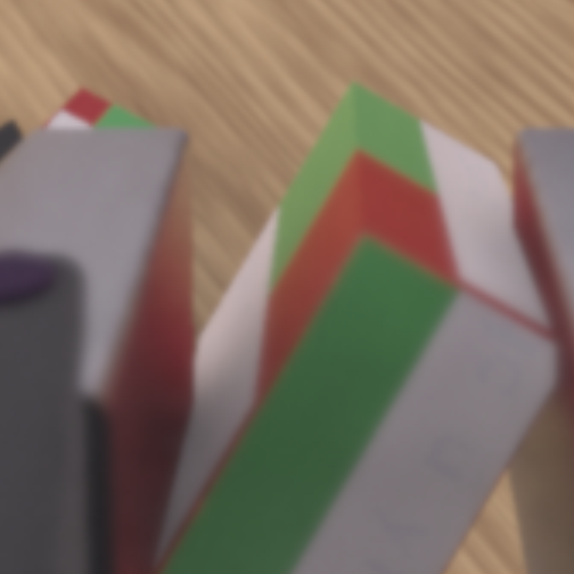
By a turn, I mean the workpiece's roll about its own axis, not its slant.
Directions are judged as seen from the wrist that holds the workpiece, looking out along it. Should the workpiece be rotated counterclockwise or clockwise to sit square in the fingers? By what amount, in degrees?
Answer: 30.6 degrees counterclockwise
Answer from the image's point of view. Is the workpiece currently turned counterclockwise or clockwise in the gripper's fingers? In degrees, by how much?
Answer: 30.6 degrees clockwise
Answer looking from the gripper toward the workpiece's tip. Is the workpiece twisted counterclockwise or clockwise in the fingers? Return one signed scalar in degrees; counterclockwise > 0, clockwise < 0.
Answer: -30.6
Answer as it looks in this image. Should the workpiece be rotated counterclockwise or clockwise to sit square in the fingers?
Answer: Counterclockwise
